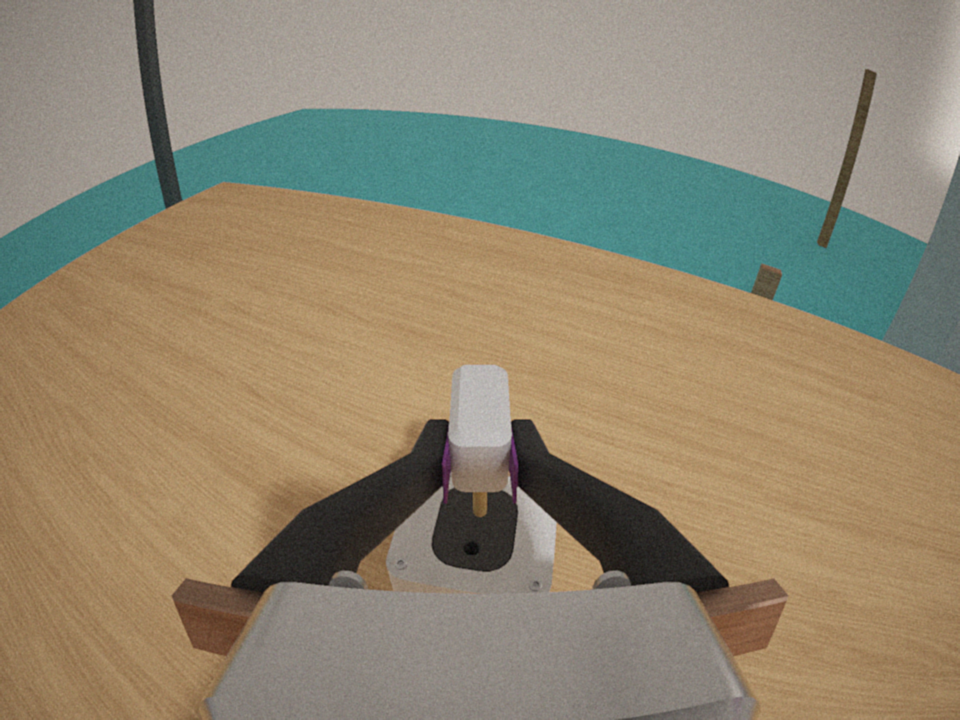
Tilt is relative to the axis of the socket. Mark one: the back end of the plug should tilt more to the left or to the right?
right

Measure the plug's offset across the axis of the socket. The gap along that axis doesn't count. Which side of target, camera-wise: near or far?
Far.

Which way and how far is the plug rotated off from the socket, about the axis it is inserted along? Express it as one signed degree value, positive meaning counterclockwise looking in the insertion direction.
+9°

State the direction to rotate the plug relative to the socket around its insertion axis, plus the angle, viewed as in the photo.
clockwise, 9°
